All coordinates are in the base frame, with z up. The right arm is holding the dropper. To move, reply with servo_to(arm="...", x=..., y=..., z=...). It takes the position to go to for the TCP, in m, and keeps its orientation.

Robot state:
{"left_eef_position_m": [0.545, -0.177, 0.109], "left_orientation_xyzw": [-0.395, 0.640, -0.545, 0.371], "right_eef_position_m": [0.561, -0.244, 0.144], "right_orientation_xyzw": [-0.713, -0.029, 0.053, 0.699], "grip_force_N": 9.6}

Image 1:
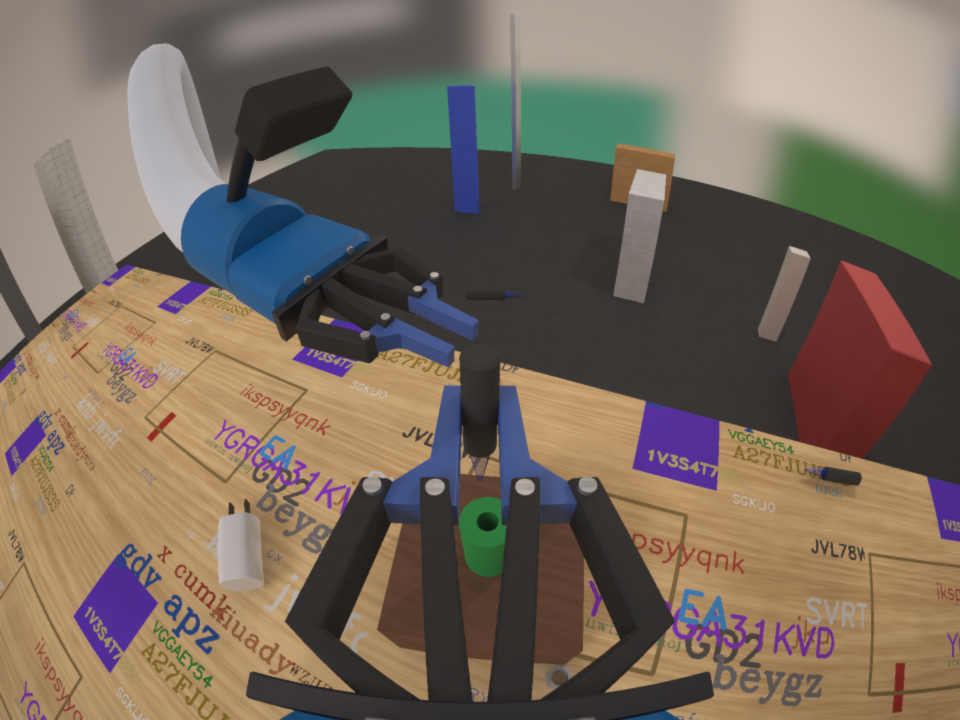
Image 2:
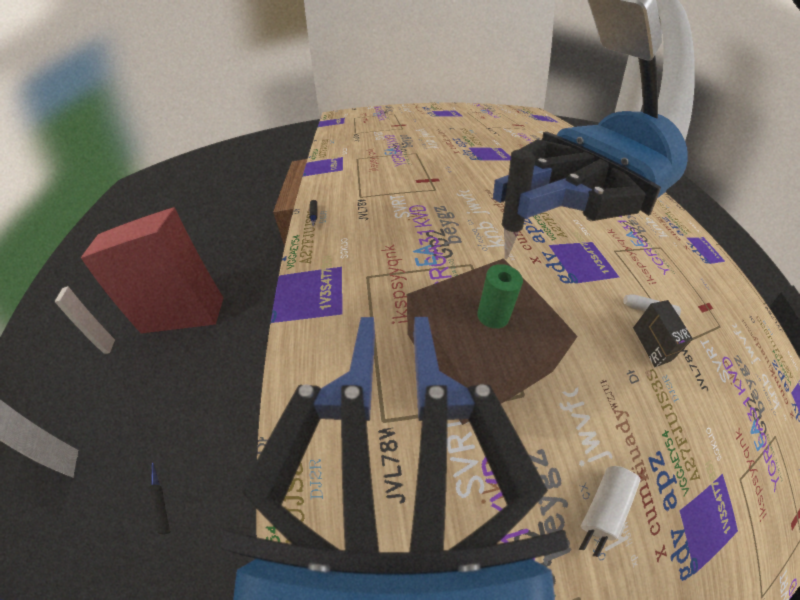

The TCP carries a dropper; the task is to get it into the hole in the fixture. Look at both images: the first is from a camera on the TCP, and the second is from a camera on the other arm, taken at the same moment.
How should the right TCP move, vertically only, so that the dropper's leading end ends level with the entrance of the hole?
servo_to(arm="right", x=0.561, y=-0.244, z=0.124)
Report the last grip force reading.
9.6 N
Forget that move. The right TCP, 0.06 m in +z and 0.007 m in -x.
servo_to(arm="right", x=0.554, y=-0.244, z=0.204)
